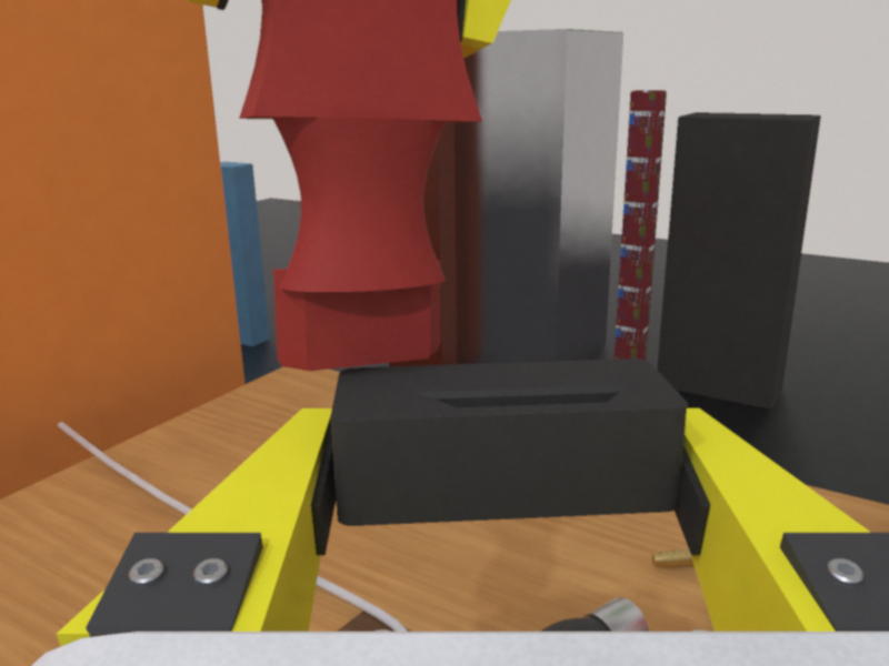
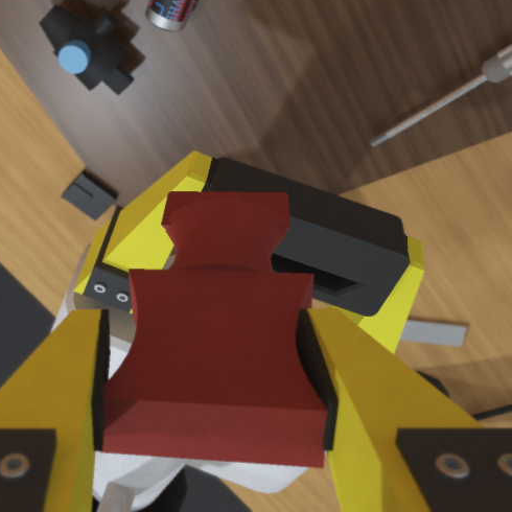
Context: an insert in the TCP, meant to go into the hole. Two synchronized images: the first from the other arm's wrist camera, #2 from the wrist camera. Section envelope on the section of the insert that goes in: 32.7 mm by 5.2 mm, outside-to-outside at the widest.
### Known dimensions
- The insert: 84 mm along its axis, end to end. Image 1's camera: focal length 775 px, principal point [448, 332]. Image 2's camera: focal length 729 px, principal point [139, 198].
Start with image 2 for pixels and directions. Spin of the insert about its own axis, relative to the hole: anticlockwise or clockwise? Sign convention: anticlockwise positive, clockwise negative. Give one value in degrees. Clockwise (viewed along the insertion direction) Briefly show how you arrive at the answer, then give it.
Across its tip, its midline runs from [174, 198] to [282, 200]
Matched to the hole, that would run from [176, 182] to [278, 216]
So it's rolled about 20° anticlockwise
Answer: 20

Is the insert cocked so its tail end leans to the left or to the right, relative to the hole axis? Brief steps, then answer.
Tip at [227, 199]
50 mm back along its center line: [218, 312]
If it were straight, that would be at [208, 322]
The difference has a component of 9.8 px to the right
At about 4.59 px/mm, that's 9.8 / 4.59 = 2.1 mm
Its tail end leans asin(2.1 / 50) = 2° that way, so its tip points to the left
Answer: Right

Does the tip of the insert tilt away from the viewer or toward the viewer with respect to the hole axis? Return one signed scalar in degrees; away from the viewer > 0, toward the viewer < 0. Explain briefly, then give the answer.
If it were straight, the insert would be seen about 33° from end-on
It's seen about 30° from end-on
Its tail end leans 33 - 30 = 3° toward the viewer, so its tip points away from the viewer
Answer: 3

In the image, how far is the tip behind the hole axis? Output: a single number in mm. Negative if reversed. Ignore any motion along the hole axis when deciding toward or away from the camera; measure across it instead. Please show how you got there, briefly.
Image 2: tip at [227, 199], hole at [300, 273]
Image 1: tip at [366, 361], hole at [528, 396]
Let g be the gap along the axis, d the offset away from image 2's camera, and s the offset to the right in image 2
s ≈ -21.8 mm
In image 2 it looks -19.7 mm out along the axis: 0.62 g + 0.78 d + 0.06 s = -19.7
In image 1 it looks 5.8 mm out along the axis: 0.93 g - 0.33 d + 0.17 s = 5.8
Solving: g = 1.4 mm, d = -24.7 mm
Answer: -24.7
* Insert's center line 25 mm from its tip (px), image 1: [364, 229]
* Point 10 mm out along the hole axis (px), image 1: [529, 341]
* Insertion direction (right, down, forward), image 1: [0.01, 0.95, 0.30]
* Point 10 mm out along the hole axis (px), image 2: [300, 295]
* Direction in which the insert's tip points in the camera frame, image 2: [0.15, -0.49, 0.86]
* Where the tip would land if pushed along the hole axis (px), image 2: [228, 196]
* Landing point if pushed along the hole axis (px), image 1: [367, 368]

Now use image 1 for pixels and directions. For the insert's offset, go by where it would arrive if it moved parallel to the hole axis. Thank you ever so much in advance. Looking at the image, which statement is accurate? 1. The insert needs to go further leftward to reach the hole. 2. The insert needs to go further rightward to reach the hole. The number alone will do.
2
